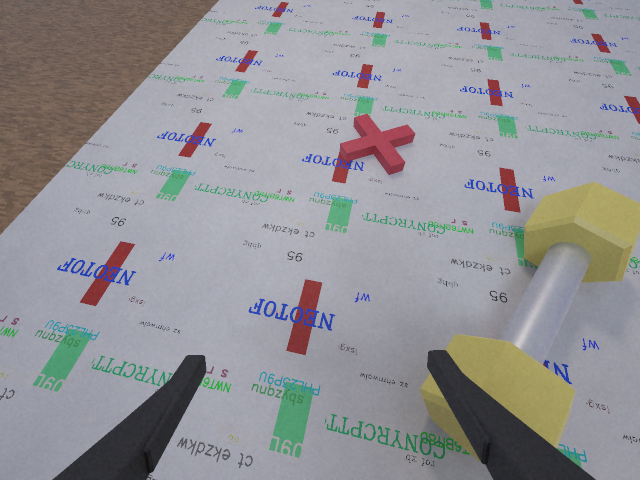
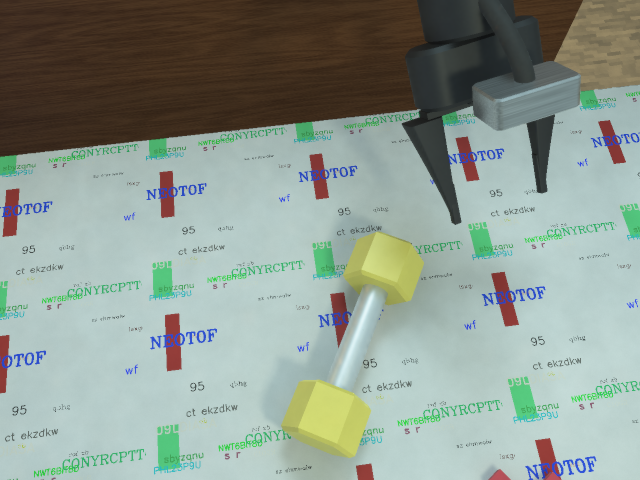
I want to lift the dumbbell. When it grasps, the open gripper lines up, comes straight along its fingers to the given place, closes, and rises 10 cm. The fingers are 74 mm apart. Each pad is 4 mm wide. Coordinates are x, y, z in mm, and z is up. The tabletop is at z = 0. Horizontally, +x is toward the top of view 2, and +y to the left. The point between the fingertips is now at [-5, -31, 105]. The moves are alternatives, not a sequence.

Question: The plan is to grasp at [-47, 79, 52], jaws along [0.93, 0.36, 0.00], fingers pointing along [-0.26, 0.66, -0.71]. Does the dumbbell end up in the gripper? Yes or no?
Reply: No

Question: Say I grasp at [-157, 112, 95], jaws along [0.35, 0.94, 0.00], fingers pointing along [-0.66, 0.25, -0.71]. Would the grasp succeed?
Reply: No.
